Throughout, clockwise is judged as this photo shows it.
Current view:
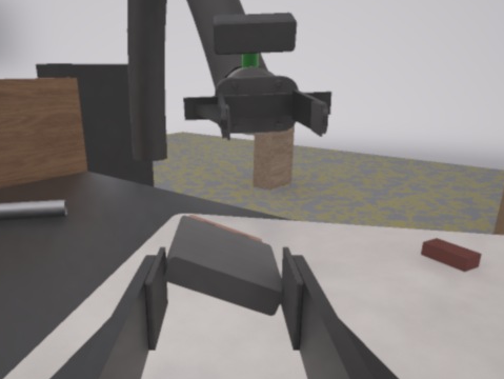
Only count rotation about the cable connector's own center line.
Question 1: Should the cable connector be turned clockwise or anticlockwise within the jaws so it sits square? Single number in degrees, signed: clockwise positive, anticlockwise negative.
-20
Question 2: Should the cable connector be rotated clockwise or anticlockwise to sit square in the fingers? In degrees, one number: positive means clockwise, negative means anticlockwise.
-20
